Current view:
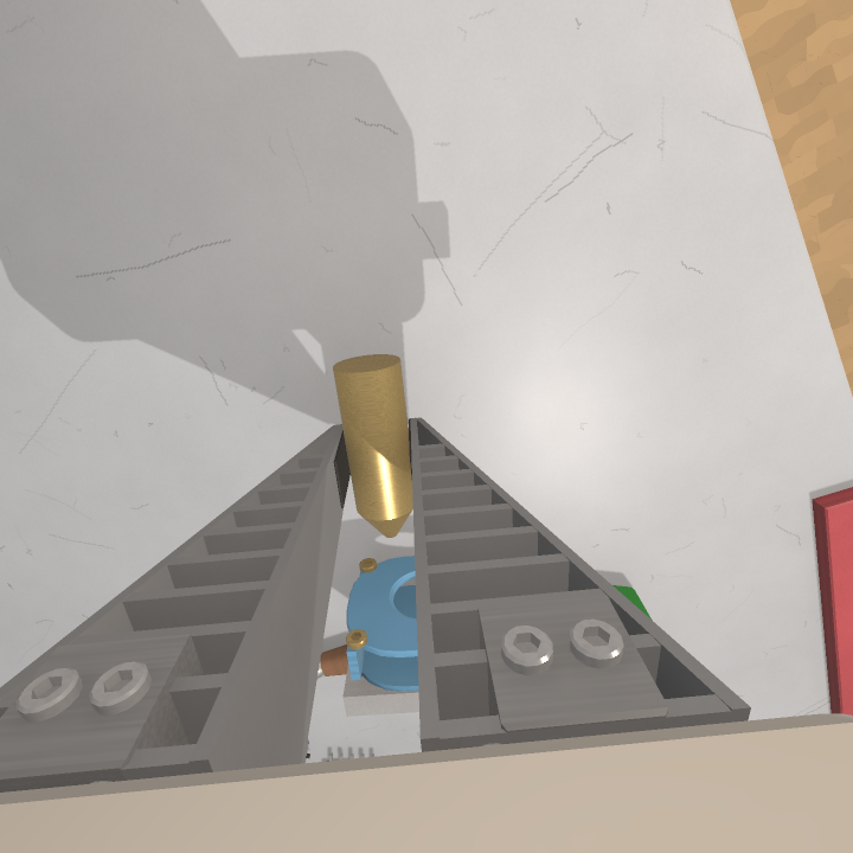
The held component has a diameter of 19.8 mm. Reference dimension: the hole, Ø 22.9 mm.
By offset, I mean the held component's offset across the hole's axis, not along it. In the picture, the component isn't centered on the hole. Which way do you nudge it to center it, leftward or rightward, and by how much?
Rightward, 9.3 mm

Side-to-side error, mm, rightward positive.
-9.3 mm
